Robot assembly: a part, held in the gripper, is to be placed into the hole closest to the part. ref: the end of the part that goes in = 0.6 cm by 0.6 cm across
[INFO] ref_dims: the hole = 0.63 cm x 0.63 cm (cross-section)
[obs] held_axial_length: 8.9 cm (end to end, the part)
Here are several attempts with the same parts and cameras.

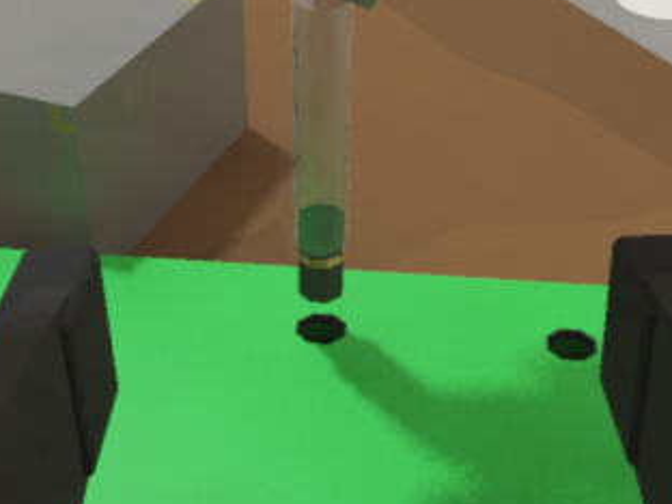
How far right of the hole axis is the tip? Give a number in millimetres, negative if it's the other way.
0.0
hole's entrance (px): (321, 328)

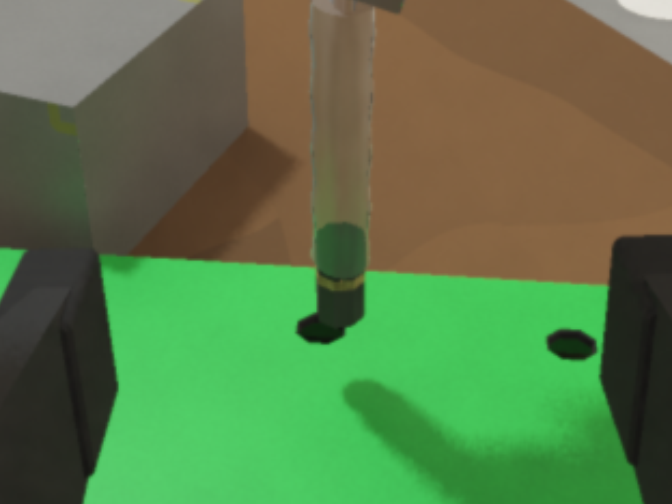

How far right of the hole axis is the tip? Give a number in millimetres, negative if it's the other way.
2.6
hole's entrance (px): (321, 328)

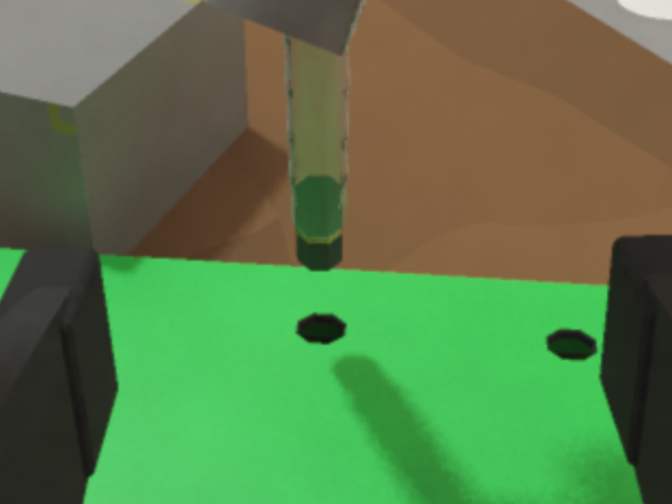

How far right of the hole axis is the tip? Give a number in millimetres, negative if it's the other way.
-0.2
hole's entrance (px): (321, 328)

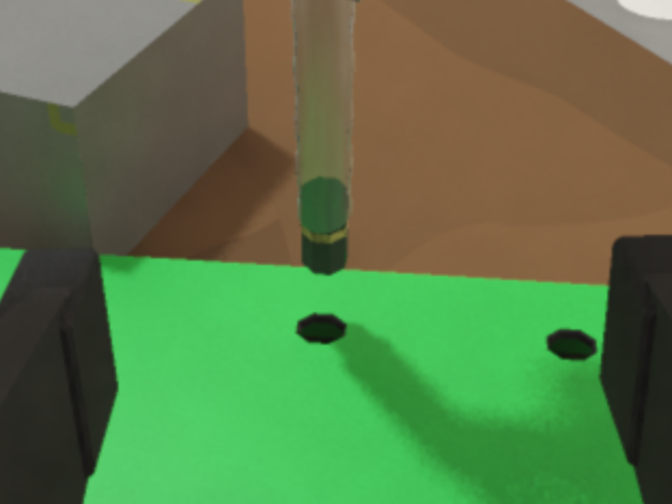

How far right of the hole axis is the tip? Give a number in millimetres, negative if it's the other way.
0.5
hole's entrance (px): (321, 328)

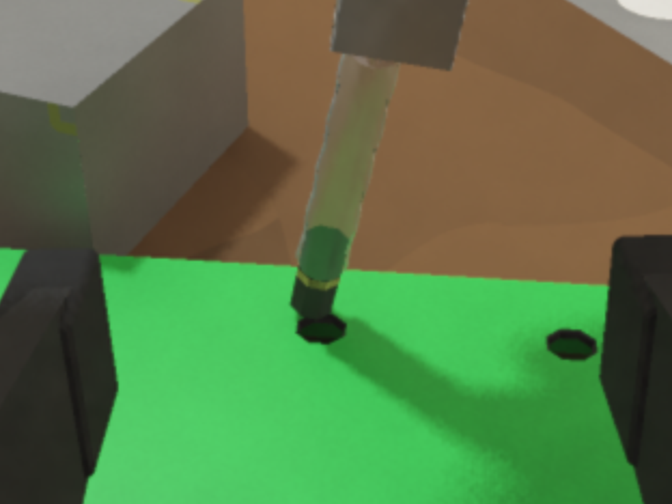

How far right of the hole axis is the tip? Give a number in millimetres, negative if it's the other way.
-1.4
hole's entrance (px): (321, 328)

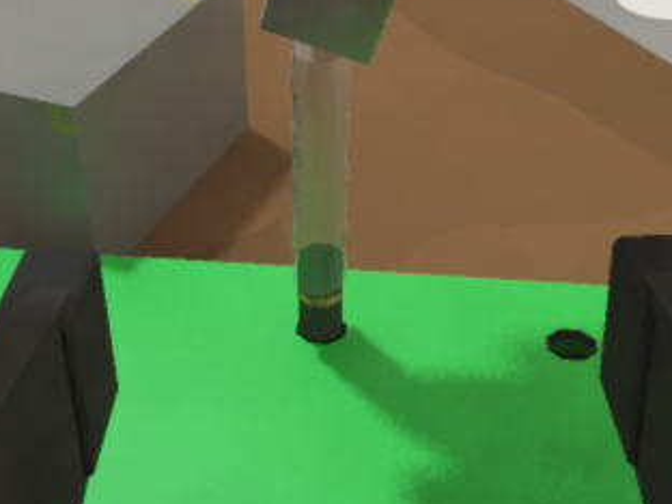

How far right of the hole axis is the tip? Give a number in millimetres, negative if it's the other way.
-0.1
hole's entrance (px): (321, 328)

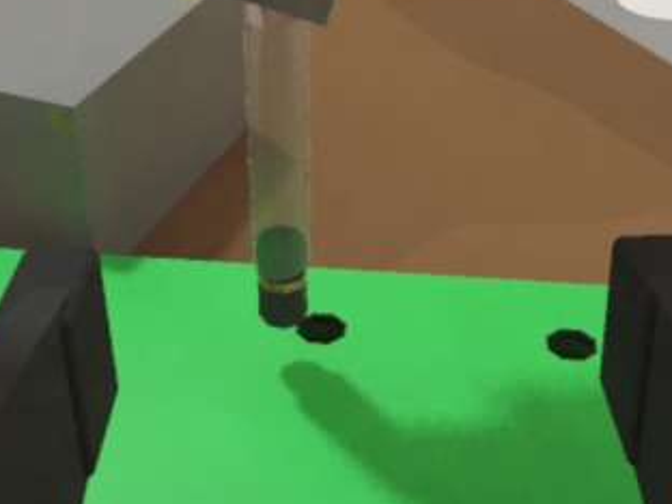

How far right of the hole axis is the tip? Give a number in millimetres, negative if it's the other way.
-5.2
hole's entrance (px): (321, 328)

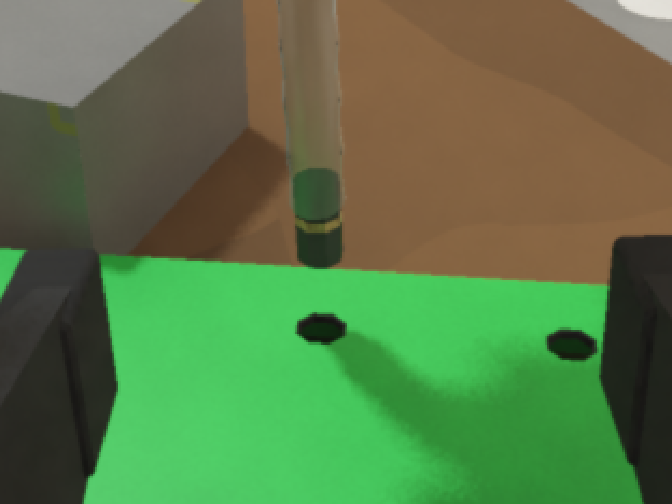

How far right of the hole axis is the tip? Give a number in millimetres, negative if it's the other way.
-0.1
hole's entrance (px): (321, 328)
